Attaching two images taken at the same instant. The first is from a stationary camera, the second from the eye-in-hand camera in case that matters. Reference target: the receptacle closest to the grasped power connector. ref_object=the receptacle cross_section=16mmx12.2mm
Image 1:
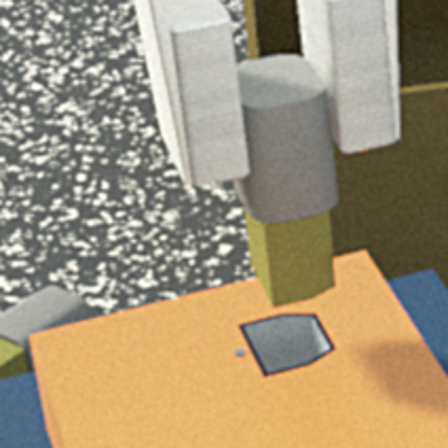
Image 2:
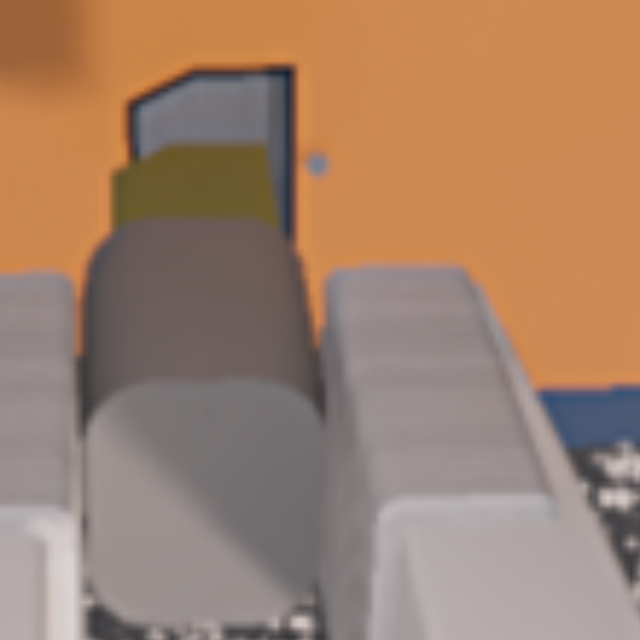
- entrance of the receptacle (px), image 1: (288, 340)
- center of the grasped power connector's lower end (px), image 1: (294, 279)
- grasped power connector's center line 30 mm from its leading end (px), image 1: (278, 127)
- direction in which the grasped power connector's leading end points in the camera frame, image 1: [0.05, 0.89, 0.45]
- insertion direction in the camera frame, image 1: [0.06, 0.88, 0.46]
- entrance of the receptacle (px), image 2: (211, 167)
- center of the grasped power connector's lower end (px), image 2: (187, 233)
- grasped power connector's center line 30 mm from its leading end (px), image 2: (200, 434)
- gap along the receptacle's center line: 12.0 mm
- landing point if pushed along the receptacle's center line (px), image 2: (181, 172)
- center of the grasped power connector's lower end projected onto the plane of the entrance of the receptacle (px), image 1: (301, 336)

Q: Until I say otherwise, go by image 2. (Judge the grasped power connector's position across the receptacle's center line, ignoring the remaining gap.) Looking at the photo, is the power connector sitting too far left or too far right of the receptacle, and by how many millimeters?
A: Too far left, 2.5 mm

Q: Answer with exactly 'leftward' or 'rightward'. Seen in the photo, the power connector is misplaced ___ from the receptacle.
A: leftward

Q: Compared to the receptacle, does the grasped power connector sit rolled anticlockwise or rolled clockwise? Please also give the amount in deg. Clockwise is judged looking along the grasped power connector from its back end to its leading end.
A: clockwise, 1°

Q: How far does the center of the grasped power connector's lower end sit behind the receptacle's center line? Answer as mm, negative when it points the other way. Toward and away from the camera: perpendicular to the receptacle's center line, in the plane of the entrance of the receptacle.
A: 0.1

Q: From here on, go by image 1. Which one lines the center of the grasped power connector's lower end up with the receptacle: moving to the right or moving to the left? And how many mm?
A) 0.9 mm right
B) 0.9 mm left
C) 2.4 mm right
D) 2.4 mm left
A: D

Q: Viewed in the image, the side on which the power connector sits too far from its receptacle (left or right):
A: Right
